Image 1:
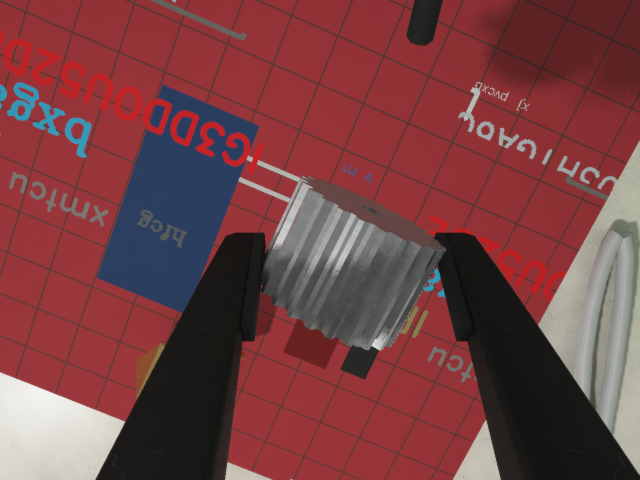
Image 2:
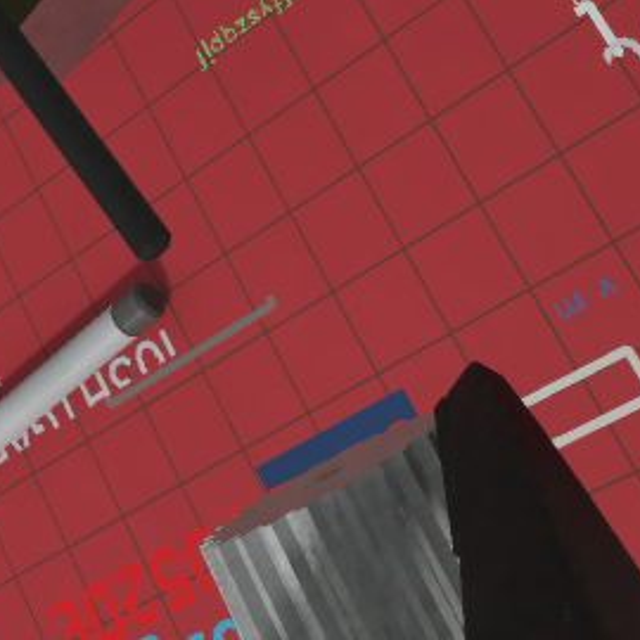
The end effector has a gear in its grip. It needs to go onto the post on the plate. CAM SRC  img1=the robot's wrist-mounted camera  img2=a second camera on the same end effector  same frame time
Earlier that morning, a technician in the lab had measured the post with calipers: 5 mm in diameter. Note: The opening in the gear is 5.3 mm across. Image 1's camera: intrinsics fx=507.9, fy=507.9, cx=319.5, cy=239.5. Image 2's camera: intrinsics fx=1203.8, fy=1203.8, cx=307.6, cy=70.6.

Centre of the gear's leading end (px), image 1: (373, 211)
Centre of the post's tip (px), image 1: (418, 43)
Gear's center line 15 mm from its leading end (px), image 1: (340, 275)
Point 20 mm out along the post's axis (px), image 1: (392, 150)
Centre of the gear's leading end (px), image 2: (326, 475)
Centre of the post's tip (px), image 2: (159, 252)
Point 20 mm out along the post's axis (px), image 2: (257, 387)
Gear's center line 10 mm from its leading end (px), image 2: (367, 558)
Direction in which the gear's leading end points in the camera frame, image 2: [-0.46, -0.87, 0.19]
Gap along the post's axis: 32.5 mm
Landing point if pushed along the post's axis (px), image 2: (164, 253)
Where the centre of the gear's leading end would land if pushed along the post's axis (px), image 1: (413, 44)
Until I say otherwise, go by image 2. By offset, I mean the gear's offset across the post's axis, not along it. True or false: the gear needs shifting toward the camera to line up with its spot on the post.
True
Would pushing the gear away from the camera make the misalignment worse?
Yes
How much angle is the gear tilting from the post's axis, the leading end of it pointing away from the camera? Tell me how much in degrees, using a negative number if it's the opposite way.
-9
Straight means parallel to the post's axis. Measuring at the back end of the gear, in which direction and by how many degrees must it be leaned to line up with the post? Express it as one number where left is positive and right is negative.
-10°
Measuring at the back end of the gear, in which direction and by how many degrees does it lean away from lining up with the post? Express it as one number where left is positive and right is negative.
+10°
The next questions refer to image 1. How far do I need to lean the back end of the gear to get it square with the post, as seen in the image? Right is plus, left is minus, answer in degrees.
13°
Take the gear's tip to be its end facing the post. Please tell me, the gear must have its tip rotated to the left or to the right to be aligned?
To the left.
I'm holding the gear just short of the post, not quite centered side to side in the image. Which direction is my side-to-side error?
Leftward.
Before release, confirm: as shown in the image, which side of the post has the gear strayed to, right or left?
Left
